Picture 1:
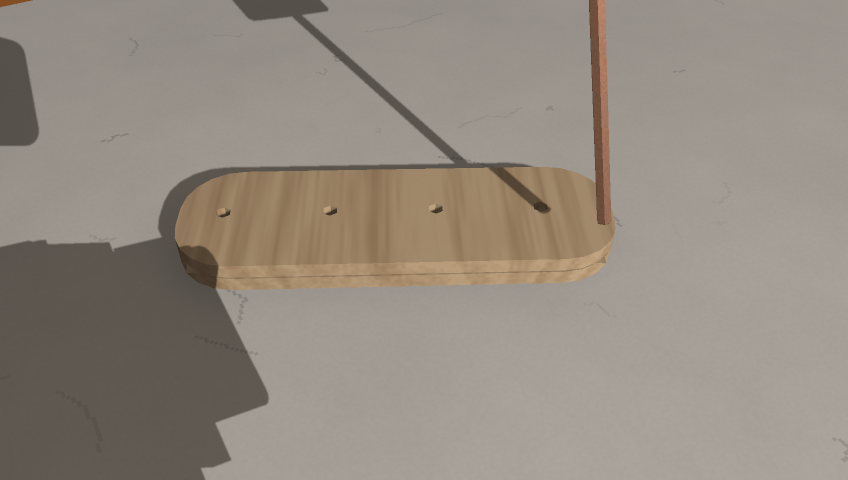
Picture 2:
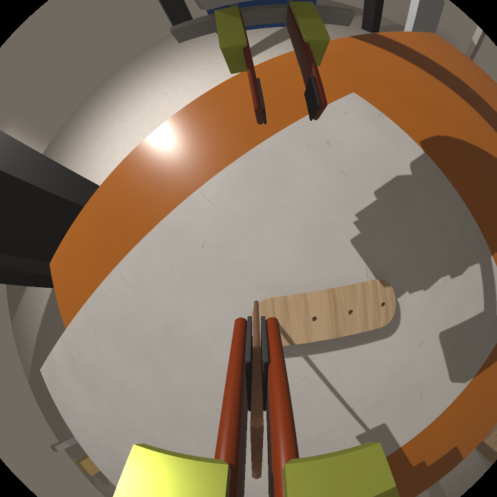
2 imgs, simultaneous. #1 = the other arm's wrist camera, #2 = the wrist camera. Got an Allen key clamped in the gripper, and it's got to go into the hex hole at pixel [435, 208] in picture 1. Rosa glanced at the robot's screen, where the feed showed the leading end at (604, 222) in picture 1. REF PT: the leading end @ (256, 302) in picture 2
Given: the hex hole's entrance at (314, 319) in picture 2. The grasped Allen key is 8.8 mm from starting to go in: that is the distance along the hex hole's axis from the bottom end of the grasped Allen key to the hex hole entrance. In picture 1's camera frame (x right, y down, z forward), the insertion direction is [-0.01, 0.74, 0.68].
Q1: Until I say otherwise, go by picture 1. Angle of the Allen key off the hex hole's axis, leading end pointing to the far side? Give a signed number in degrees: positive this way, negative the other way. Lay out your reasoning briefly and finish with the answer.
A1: If it were straight, the Allen key would be seen about 50° from end-on
It's seen about 62° from end-on
Its rear end leans 62 - 50 = 12° to the far side, so its leading end points to the near side
Answer: -12

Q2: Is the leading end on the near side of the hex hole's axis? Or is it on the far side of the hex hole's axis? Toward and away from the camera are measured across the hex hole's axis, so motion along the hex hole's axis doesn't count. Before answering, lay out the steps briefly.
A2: Picture 1: leading end at (604, 222), hex hole at (435, 208)
Picture 2: leading end at (256, 302), hex hole at (314, 319)
Let g be the gap along the axis, d the offset away from picture 1's camera, and s the offset to the right in picture 1
s ≈ 34.8 mm
In picture 1 it looks -1.9 mm out along the axis: 0.76 g + 0.64 d - 0.09 s = -1.9
In picture 2 it looks -21.6 mm across the axis (right is positive): -0.63 d - 0.78 s = -21.6
Solving: g = 9.0 mm, d = -8.8 mm
Answer: Near side

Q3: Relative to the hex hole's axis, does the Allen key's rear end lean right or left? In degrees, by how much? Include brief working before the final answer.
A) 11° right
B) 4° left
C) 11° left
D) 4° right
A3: Leading end at (604, 222)
30 mm back along its center line: (599, 74)
If it were straight, that would be at (633, 90)
The difference has a component of 31.9 px left
At about 5.81 px/mm, that's 31.9 / 5.81 = 5.5 mm
Its rear end leans asin(5.5 / 30) = 11° that way, so its leading end points right
Answer: C

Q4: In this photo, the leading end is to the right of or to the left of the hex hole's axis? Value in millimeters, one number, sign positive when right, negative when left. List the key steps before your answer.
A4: Leading end at (604, 222), hex hole at (435, 208)
Gap along the axis ≈ 8.8 mm
Pushed straight in, it lands at (597, 254)
Its miss has a component of 165.5 px right
Scale that way ≈ 4.75 px/mm
Offset = 165.5 / 4.75 = 34.8 mm
Answer: 34.8
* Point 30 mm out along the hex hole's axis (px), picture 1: (438, 89)
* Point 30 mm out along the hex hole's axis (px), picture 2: (322, 329)
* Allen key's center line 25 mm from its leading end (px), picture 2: (256, 320)
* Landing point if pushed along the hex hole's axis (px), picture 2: (258, 301)

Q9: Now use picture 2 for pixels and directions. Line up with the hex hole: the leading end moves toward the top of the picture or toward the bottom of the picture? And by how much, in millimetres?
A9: Down, 11.3 mm

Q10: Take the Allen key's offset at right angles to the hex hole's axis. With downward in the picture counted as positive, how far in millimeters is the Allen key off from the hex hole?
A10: -11.3 mm
